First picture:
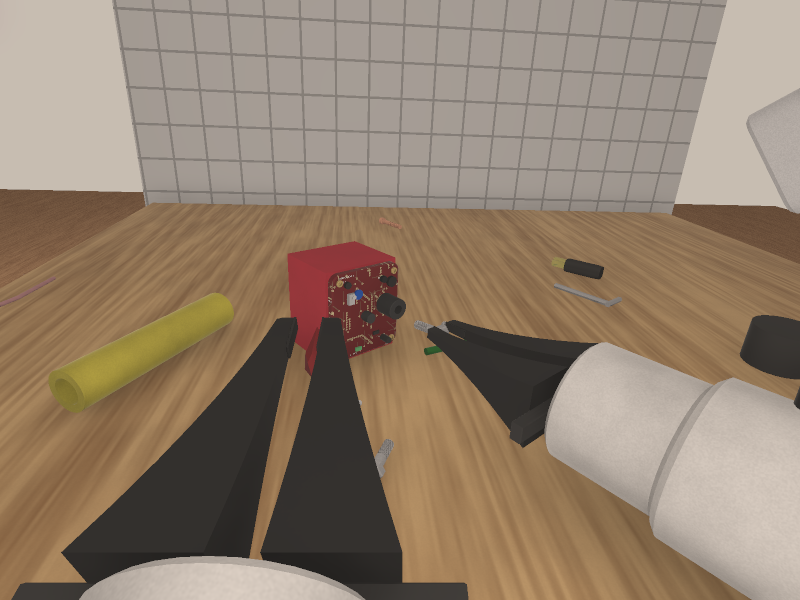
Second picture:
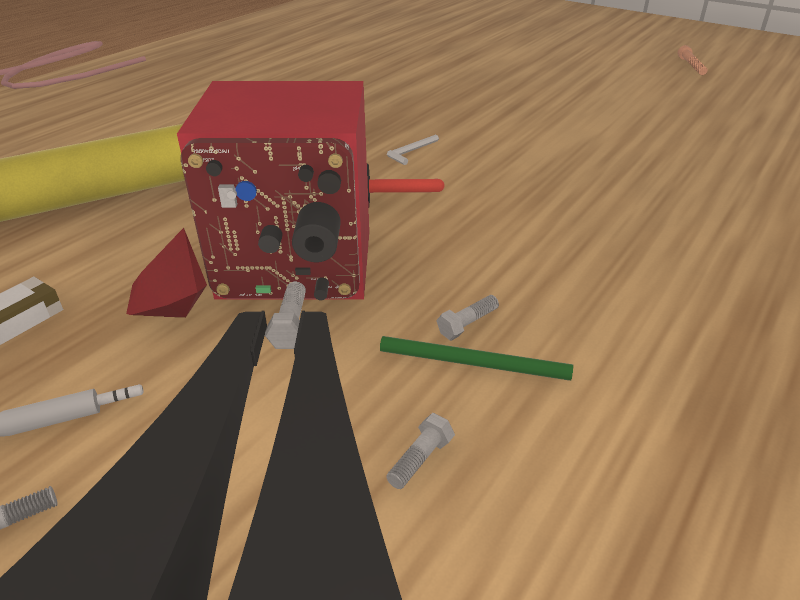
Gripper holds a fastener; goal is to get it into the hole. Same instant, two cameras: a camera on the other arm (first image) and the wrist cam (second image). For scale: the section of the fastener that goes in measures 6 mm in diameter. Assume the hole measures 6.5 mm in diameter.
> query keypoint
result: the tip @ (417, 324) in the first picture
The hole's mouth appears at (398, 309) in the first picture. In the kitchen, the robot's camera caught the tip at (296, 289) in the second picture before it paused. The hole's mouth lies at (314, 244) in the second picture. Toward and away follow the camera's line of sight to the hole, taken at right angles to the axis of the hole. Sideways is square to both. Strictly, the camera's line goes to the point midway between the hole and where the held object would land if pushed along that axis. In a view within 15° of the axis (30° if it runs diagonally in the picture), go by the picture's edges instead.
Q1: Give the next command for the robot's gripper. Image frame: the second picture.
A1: Tilt the fastener's tail end 6.0° away from the viewer, pivoting on its tip. Move the fastener 2.6 mm to the right and 2.2 mm toward the viewer. Then guide it straight in.
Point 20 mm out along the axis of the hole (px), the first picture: (417, 319)
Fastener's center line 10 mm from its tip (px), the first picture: (427, 328)
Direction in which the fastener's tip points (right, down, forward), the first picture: [-0.65, -0.22, 0.72]
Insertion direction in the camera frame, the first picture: [-0.65, -0.32, 0.69]
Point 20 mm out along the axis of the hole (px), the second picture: (307, 280)
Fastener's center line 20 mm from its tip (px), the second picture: (285, 326)
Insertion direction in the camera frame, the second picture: [0.00, -0.60, 0.80]
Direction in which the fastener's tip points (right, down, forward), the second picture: [0.00, -0.51, 0.86]
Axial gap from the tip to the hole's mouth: 22.7 mm
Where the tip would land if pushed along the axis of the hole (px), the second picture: (305, 248)
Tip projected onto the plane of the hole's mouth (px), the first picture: (394, 312)
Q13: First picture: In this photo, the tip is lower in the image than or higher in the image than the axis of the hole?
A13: Lower
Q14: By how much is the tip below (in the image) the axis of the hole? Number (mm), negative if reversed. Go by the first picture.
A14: +2.9
